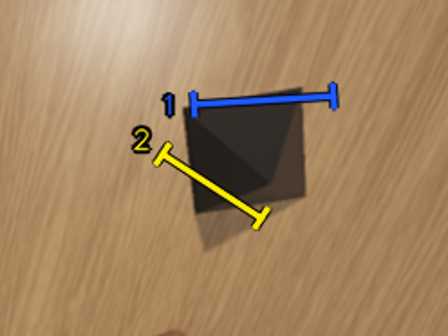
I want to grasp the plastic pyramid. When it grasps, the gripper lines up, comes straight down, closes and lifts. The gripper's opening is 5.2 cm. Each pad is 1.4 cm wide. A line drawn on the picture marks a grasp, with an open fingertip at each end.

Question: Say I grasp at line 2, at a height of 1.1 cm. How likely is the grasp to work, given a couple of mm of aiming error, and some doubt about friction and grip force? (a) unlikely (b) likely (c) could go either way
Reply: a
